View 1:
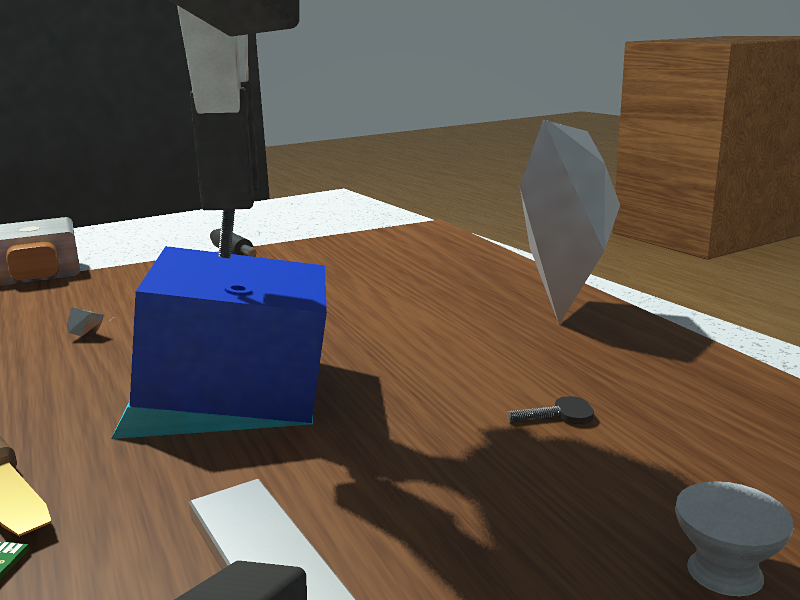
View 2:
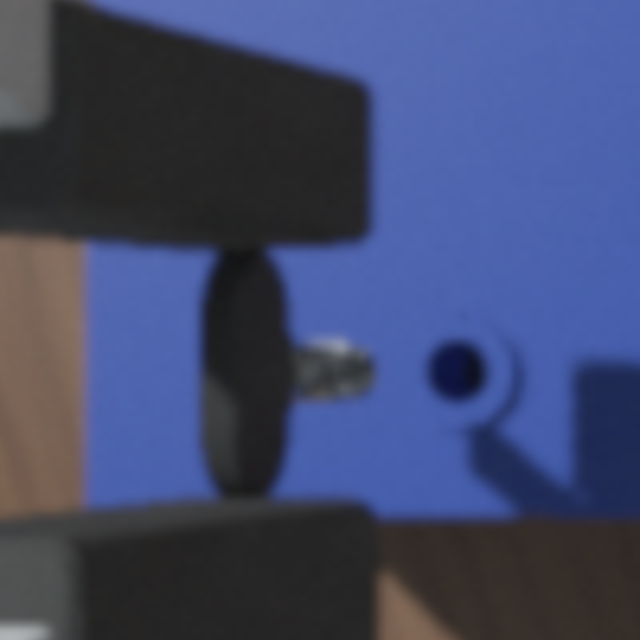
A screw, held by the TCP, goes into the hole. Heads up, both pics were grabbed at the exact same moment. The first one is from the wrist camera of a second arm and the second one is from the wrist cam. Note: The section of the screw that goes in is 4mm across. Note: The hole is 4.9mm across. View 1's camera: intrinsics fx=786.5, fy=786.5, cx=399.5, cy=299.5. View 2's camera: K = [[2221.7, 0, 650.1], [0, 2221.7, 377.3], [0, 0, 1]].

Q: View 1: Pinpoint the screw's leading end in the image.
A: (224, 256)

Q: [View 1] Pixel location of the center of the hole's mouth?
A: (238, 288)

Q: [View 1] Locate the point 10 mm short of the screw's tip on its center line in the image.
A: (227, 226)

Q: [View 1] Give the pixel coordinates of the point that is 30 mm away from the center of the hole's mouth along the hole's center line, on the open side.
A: (247, 195)

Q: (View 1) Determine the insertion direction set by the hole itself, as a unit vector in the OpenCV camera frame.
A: [-0.16, 0.94, 0.32]

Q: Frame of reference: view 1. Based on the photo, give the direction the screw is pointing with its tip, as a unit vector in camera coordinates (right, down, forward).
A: [-0.16, 0.94, 0.32]

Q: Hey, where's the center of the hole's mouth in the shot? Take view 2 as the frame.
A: (457, 371)

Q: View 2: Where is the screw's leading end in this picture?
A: (352, 372)

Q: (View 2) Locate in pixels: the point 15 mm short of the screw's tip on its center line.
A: (284, 373)

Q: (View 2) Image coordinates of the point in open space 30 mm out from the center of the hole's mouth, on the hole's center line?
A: (339, 373)

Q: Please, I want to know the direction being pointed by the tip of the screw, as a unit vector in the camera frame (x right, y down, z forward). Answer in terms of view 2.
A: [0.15, -0.01, 0.99]

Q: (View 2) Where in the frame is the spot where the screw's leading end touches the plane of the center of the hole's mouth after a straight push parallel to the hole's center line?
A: (389, 372)

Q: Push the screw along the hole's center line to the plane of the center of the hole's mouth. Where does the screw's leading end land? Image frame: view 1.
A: (221, 286)

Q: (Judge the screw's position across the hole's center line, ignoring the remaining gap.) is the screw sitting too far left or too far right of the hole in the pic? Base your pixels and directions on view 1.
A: too far left

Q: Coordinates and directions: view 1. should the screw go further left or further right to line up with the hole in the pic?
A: further right
